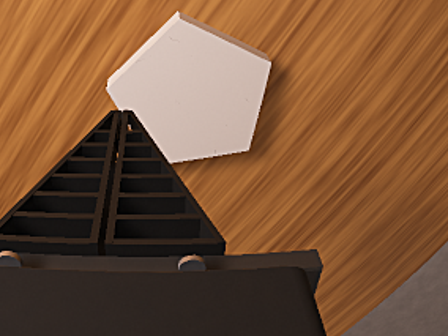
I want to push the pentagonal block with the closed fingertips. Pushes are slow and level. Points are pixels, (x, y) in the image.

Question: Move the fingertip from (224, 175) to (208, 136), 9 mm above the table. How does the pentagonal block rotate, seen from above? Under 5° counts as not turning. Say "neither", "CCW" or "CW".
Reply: neither
